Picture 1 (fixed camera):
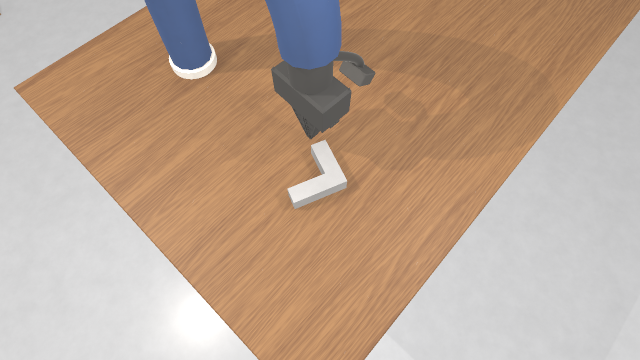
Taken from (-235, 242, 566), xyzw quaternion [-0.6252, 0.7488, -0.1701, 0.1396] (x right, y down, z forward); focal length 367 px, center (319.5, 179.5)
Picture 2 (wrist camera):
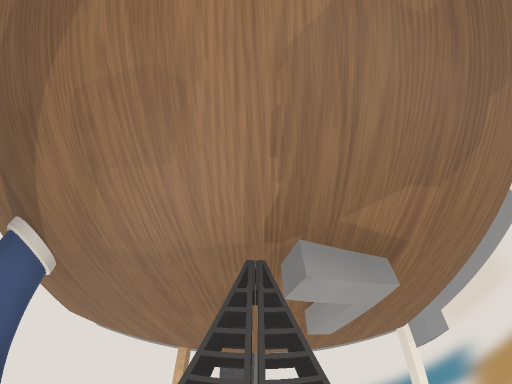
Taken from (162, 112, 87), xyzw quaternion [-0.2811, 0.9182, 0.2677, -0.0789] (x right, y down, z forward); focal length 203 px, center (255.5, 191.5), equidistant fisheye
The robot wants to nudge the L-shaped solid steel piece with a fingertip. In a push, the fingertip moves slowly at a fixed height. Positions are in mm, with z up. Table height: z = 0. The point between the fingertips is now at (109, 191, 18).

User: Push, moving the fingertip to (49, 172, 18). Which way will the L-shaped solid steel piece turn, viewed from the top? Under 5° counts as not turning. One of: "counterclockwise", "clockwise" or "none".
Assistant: clockwise

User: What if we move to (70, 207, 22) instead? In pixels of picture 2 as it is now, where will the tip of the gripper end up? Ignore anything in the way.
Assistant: (290, 301)

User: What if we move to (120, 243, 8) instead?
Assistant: (205, 284)

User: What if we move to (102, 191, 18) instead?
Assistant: (265, 273)

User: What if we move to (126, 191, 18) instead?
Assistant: (229, 258)

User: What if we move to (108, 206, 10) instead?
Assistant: (244, 270)

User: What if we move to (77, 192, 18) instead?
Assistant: (297, 284)
